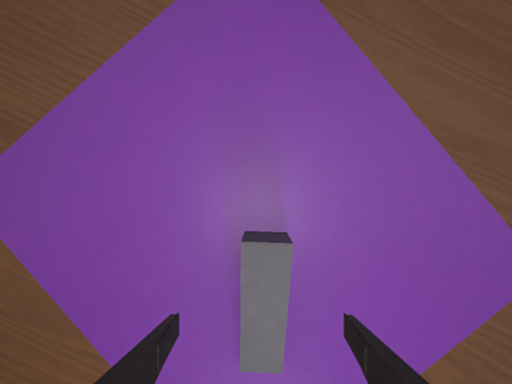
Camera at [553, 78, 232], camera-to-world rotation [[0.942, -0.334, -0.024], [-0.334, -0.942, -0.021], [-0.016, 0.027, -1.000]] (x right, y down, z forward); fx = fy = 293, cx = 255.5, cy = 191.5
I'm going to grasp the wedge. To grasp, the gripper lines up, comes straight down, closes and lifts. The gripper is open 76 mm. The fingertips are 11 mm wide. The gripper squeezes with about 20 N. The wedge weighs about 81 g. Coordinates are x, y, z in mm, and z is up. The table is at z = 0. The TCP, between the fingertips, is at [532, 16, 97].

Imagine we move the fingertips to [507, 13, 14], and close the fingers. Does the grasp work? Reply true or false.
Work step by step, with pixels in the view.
Open fingertips: [181, 286] and [282, 286]
Their height above the table: 14 mm
Way in: a finger hits the wedge at [285, 288].
Answer: false

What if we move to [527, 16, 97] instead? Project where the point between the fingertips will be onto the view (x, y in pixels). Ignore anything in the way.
[250, 327]

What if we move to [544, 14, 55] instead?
[281, 288]

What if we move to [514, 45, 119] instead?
[194, 297]

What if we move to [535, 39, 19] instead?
[254, 242]

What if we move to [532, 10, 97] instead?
[266, 336]

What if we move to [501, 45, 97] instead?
[178, 288]

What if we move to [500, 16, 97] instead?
[195, 346]
